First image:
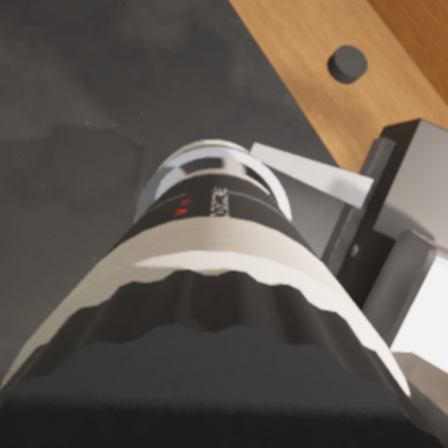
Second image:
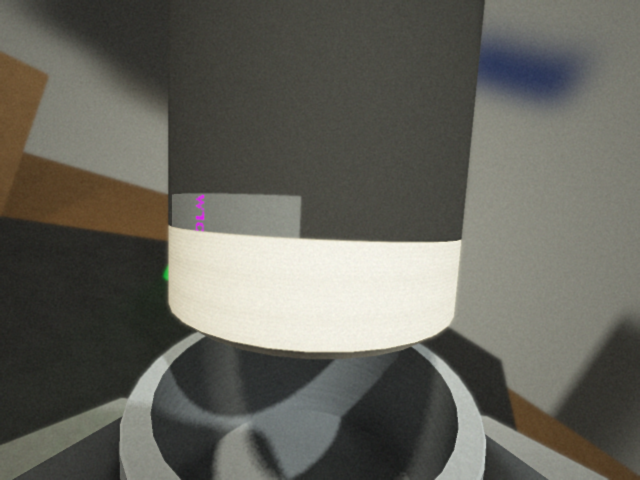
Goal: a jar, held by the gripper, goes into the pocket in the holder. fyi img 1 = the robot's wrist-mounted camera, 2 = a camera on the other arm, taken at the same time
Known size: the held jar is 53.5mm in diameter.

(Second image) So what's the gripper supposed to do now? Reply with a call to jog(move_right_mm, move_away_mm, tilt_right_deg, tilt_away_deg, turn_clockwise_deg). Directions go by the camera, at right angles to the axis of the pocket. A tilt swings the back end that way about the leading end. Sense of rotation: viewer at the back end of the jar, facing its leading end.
jog(0.1, 0.6, 1, -2, 0)
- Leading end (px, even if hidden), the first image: (215,238)
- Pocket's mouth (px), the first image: (213,225)
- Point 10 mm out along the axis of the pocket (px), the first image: (214,232)
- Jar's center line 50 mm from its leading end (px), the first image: (213,298)
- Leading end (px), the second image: (313,296)
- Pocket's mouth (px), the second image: (308,367)
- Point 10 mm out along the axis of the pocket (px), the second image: (311,324)
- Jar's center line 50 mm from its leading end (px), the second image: (325,48)
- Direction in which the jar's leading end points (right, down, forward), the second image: [-0.05, 0.99, 0.09]
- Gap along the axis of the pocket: 16.5 mm
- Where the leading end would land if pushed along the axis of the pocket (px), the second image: (308,369)
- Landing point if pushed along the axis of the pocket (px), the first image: (214,226)
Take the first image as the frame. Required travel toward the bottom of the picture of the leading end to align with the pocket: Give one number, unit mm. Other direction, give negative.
-0.3
